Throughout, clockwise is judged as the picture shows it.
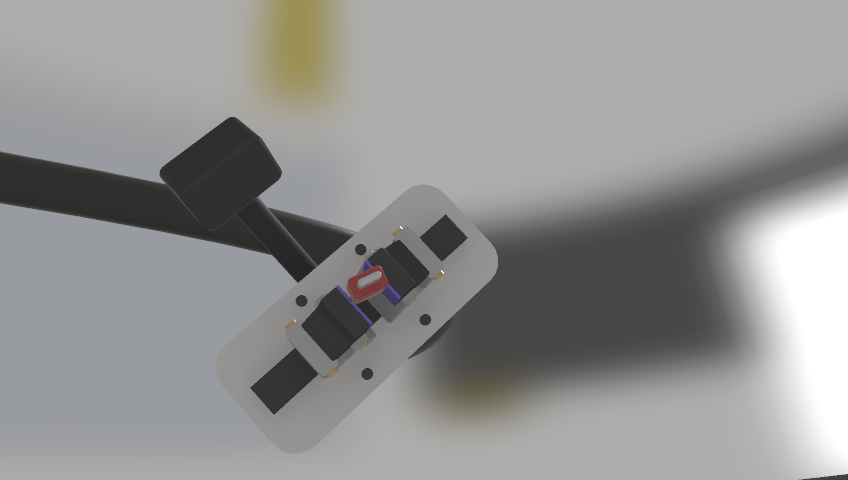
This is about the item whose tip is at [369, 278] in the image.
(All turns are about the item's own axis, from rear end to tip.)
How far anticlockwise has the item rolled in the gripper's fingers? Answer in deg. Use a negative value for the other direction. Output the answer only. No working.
-16
